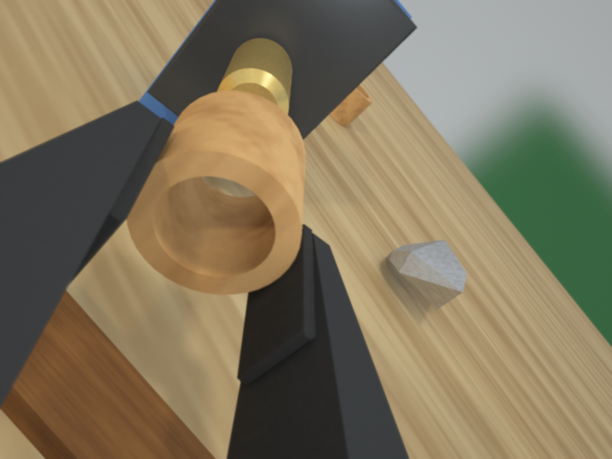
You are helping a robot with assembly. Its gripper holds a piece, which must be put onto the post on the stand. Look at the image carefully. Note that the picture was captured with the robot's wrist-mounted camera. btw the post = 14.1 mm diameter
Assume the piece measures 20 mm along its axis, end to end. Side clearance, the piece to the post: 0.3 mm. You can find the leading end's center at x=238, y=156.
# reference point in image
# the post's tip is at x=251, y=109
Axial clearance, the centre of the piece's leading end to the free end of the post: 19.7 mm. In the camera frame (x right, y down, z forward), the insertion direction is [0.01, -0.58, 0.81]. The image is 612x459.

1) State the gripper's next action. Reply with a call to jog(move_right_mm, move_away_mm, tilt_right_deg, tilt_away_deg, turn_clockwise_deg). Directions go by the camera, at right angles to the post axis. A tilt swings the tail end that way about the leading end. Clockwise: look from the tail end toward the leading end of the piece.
jog(0.0, 0.0, 1, 1, 0)
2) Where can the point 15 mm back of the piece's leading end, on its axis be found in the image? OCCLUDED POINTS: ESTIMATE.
x=221, y=207
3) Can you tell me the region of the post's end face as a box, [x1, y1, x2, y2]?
[224, 82, 277, 133]
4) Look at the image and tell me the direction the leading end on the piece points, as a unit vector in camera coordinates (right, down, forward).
[0.02, -0.57, 0.82]
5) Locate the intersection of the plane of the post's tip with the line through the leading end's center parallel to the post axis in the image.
x=251, y=108
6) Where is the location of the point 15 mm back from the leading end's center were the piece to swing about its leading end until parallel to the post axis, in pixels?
x=224, y=209
